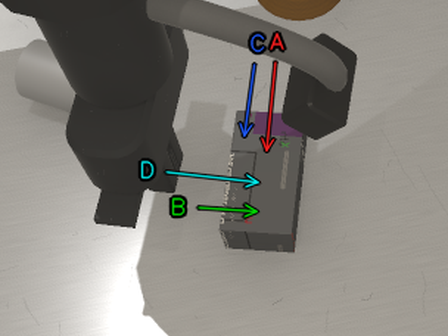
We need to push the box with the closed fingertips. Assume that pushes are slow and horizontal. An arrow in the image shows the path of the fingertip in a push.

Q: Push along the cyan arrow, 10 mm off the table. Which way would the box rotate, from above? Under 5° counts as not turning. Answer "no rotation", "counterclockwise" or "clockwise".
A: no rotation
